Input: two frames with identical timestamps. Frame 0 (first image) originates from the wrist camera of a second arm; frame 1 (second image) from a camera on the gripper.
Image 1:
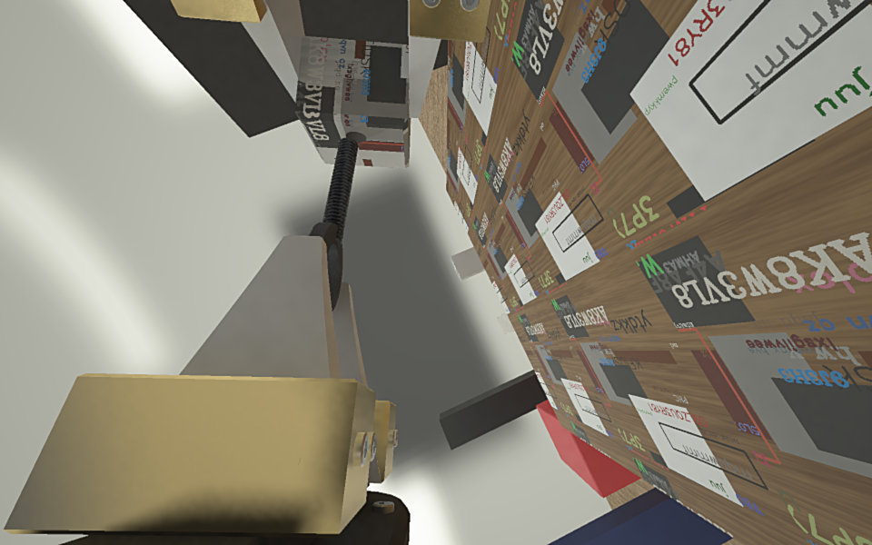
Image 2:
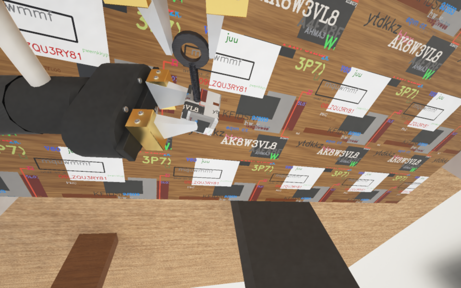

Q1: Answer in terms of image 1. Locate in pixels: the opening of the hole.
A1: [356, 137]
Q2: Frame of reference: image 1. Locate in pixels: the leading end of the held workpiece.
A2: [348, 144]
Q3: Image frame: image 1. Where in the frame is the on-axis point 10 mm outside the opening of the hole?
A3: [354, 167]
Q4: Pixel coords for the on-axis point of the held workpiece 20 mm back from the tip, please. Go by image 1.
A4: [338, 196]
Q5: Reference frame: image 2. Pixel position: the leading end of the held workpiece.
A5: [197, 99]
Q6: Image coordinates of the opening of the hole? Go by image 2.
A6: [197, 99]
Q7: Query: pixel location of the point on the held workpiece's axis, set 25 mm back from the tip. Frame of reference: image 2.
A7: [194, 74]
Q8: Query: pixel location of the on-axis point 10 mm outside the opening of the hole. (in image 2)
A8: [199, 91]
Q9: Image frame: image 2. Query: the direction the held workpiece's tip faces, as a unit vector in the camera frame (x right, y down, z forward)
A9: [-0.09, 0.51, 0.86]
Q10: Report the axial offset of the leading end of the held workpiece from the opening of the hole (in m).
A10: 0.0025
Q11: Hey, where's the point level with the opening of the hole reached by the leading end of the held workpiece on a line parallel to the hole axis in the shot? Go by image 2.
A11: [196, 101]
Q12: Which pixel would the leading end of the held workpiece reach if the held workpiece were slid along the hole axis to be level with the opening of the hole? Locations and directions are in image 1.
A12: [349, 136]
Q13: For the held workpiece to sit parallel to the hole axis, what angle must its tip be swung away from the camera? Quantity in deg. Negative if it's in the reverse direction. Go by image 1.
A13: -16
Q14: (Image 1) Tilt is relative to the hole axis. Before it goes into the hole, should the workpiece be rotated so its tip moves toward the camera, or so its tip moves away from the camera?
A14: It should be rotated so its tip moves toward the camera.
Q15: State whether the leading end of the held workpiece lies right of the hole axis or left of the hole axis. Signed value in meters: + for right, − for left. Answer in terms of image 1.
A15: -0.0020
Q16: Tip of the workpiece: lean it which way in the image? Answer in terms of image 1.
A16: Left
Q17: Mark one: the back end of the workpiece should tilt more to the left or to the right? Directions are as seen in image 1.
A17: right
